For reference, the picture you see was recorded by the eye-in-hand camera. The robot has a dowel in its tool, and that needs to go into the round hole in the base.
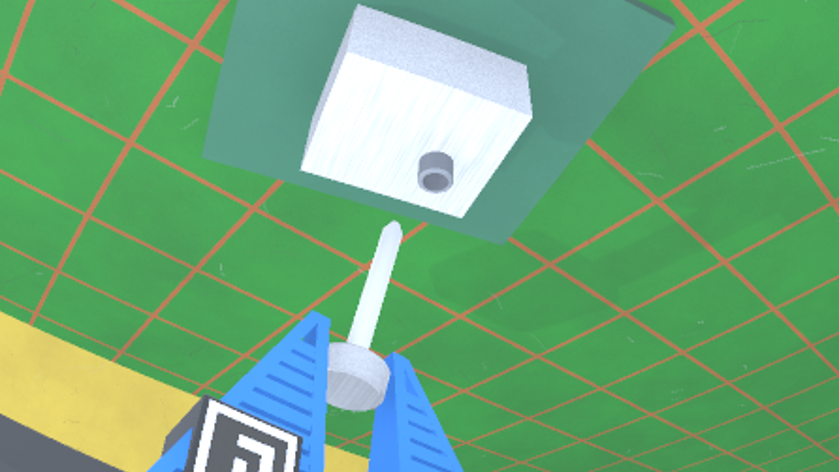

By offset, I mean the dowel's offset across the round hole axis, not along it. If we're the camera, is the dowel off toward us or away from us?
toward us
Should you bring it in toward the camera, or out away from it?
Out away from it
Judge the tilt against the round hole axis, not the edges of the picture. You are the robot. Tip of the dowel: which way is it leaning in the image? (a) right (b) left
a
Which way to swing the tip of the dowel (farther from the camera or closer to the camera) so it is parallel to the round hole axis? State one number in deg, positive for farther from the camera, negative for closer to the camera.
-3
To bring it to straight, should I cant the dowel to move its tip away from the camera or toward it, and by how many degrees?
Tip toward the camera, 3°
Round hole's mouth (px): [435, 182]
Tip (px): [395, 224]
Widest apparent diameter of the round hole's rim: 26 px
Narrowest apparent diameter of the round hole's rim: 18 px
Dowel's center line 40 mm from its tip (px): [351, 367]
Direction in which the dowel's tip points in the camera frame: [0.19, -0.74, 0.65]
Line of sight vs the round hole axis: 46 degrees
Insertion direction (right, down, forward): [0.04, -0.79, 0.61]
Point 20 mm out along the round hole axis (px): [433, 244]
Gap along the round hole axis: 16 mm
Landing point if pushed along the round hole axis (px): [399, 175]
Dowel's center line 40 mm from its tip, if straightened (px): [382, 377]
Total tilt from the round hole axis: 10 degrees
